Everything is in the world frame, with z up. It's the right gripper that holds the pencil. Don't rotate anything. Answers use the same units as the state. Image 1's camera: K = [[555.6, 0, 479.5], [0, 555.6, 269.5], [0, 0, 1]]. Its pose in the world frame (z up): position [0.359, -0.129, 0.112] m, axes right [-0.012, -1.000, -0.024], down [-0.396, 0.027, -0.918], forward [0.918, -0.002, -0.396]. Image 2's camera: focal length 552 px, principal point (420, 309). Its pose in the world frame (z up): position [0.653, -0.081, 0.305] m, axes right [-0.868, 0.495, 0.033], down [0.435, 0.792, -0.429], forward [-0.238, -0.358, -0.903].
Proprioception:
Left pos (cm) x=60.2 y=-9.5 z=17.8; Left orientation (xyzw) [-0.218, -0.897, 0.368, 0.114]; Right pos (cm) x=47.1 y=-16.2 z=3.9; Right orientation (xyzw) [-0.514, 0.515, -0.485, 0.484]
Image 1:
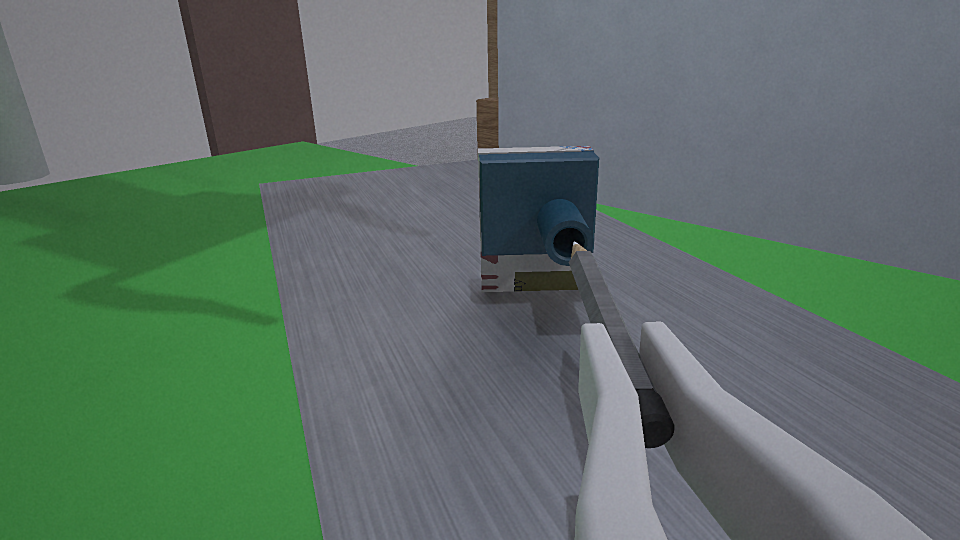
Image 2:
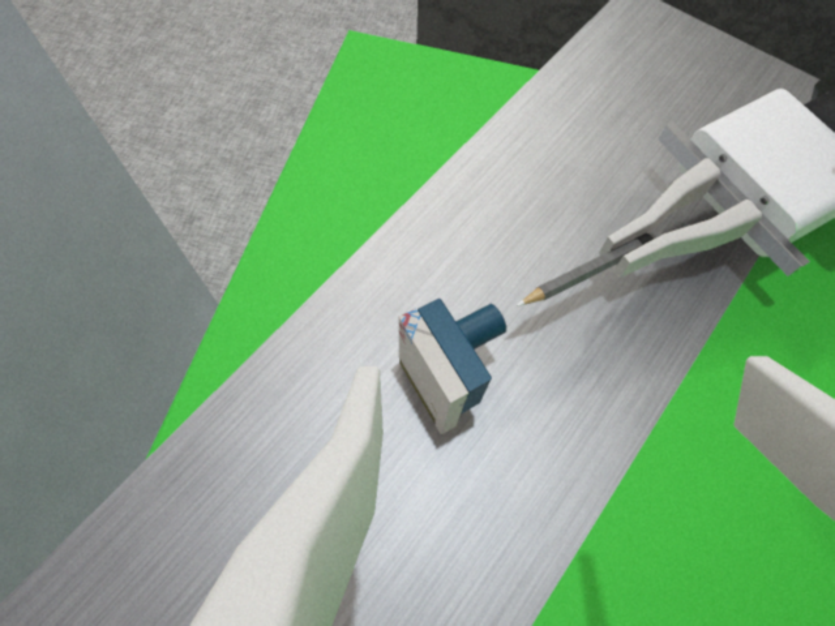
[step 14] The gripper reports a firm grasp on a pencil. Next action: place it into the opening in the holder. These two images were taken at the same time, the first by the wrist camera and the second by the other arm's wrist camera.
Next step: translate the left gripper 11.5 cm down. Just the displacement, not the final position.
x=0.0 y=0.0 z=-11.5
